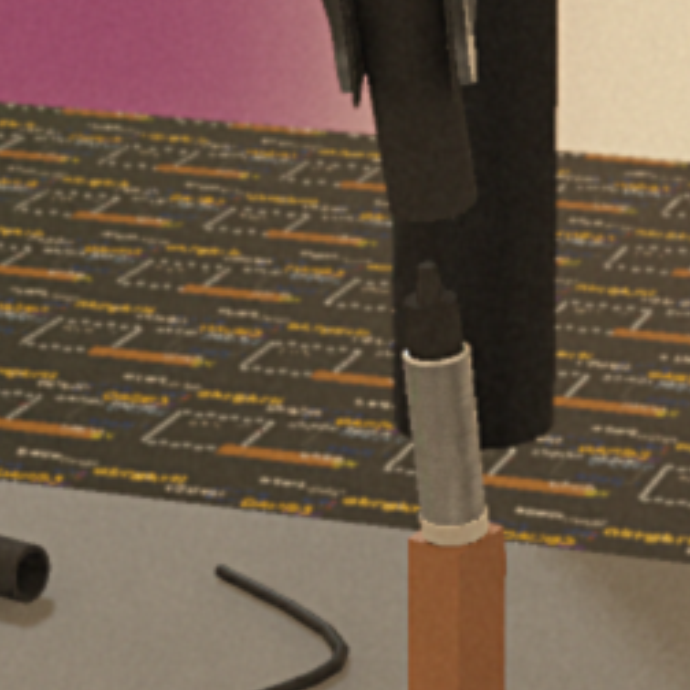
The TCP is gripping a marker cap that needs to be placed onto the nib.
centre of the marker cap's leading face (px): (433, 203)
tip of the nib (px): (426, 265)
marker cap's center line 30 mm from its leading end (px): (408, 50)
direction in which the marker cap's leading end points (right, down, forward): [0.13, 0.81, 0.57]
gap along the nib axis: 12 mm
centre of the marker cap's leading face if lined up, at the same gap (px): (420, 204)
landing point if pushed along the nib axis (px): (439, 263)

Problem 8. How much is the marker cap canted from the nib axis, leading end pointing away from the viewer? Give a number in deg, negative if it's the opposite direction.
5

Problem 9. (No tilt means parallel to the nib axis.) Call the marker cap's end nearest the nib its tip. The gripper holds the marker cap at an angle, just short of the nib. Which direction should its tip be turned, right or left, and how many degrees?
Left, 3 degrees

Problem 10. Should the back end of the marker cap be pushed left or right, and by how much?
Right, 3°

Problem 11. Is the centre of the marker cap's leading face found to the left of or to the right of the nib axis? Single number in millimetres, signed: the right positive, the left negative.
2
